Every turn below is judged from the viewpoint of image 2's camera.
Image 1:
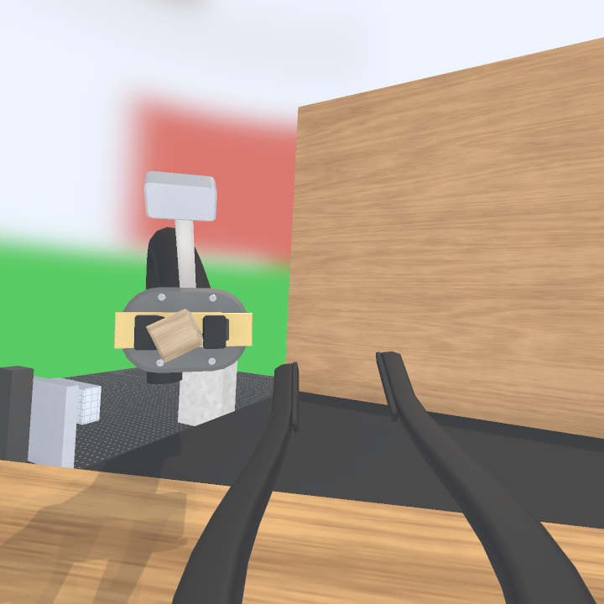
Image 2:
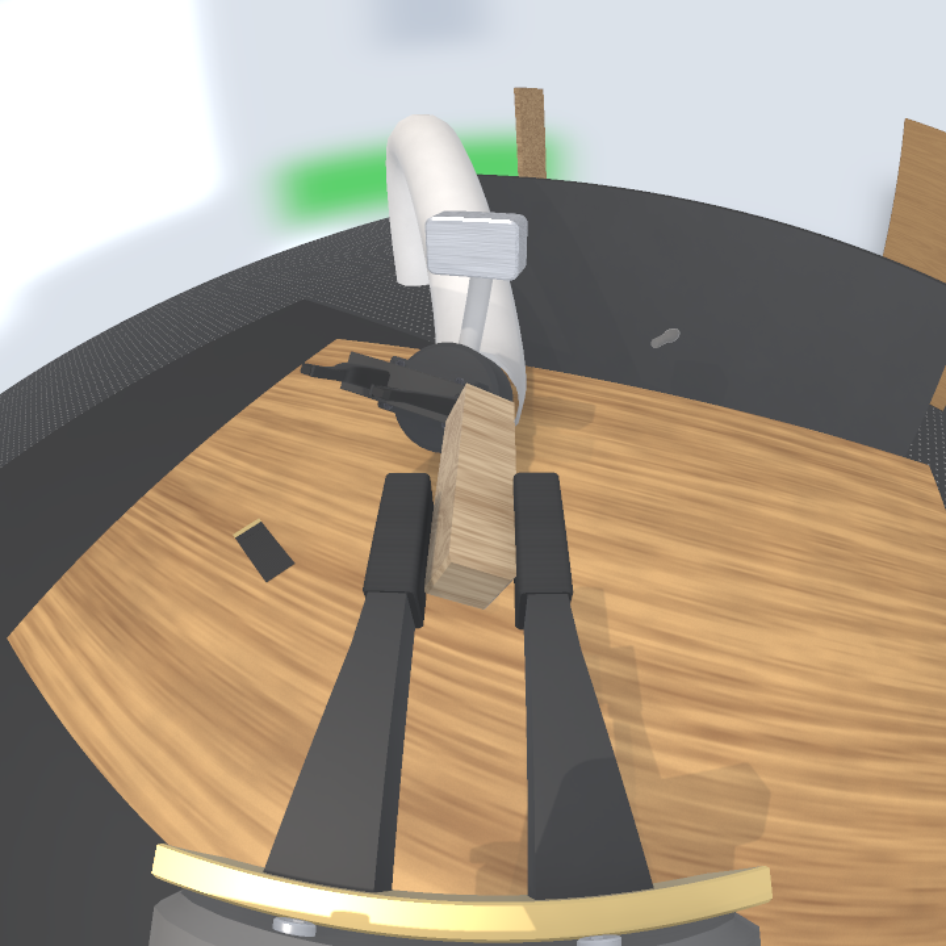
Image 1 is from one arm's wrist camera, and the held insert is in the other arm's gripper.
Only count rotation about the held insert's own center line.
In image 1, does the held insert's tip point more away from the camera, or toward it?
toward
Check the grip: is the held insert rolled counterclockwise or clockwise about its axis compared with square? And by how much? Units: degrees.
26 degrees clockwise
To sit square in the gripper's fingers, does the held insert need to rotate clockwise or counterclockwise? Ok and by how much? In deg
26 degrees counterclockwise
